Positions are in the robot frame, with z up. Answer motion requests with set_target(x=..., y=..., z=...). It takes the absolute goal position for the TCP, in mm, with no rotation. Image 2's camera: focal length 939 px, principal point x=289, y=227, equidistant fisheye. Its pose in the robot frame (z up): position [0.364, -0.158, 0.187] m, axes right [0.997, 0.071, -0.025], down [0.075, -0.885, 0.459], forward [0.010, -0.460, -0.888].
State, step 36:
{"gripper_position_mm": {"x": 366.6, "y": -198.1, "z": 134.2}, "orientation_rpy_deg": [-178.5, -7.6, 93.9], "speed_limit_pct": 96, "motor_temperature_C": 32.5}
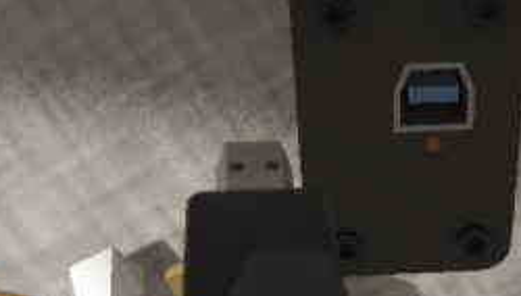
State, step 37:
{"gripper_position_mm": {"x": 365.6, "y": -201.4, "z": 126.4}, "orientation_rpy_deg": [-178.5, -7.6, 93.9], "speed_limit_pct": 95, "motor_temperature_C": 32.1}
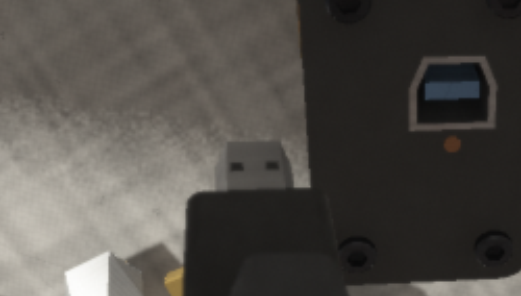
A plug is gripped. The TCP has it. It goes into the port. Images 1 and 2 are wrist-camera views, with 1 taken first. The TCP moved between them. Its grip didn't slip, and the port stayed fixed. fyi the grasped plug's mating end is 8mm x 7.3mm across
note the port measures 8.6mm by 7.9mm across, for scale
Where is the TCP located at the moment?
{"x": 365.6, "y": -201.4, "z": 126.4}
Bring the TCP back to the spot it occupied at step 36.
set_target(x=366.6, y=-198.1, z=134.2)
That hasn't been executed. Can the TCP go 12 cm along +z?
set_target(x=365.6, y=-201.4, z=246.4)
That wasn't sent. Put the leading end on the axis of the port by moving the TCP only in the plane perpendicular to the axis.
set_target(x=388.0, y=-196.5, z=126.7)
